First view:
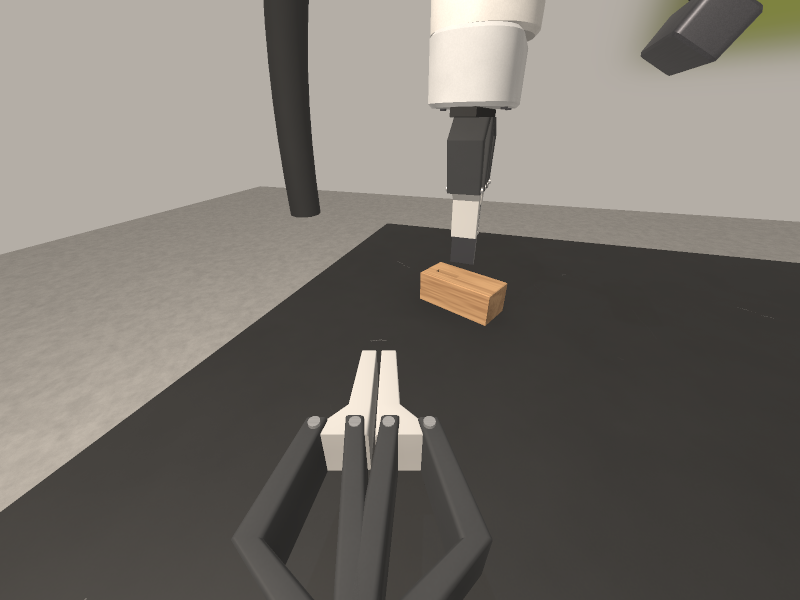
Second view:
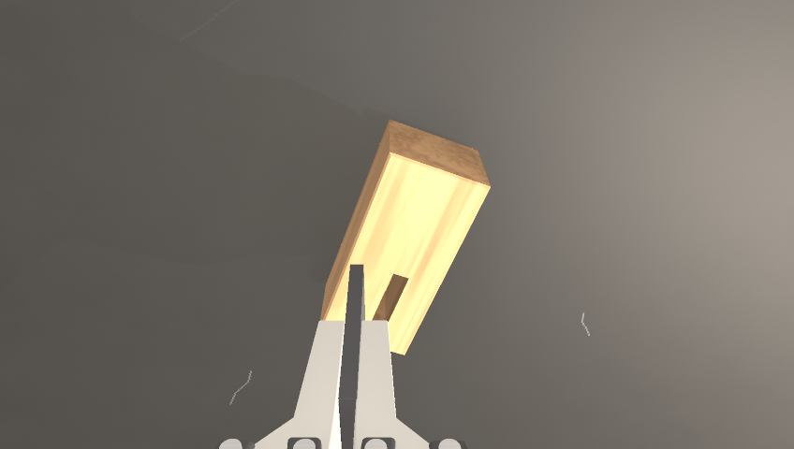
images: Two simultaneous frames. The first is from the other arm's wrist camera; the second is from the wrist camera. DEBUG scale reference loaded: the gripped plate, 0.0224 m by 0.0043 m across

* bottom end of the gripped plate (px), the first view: (461, 262)
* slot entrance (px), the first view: (447, 273)
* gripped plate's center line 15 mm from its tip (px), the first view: (463, 248)
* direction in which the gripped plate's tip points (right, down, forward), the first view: [0.01, 0.85, 0.52]
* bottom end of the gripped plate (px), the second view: (357, 292)
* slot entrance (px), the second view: (388, 302)
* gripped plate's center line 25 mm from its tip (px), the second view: (354, 343)
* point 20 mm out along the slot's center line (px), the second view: (389, 340)
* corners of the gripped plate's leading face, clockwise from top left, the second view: (350, 263), (363, 263), (365, 318), (352, 319)
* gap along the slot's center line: 9 mm
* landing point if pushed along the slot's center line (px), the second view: (359, 276)
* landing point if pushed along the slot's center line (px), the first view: (461, 270)

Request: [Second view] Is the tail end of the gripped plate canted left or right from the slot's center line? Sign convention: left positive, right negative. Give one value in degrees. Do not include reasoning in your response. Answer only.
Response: -0.5

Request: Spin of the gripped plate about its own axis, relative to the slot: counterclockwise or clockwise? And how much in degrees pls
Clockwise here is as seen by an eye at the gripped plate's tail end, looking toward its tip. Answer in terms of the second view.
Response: 20.4° counterclockwise

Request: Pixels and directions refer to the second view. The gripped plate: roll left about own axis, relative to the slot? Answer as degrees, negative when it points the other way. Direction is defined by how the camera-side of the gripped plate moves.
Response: 20.4

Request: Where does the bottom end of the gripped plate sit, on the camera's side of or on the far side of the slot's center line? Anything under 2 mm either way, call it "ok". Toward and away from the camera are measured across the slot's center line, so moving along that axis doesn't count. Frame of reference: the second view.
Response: camera's side

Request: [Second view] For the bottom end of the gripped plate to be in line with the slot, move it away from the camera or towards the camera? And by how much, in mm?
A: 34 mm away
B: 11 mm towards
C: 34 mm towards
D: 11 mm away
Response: D

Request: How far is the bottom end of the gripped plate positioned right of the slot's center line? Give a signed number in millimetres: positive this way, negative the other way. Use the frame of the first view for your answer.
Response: 13

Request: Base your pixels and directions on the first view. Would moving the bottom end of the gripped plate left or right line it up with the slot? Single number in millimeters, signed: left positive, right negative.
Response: 13
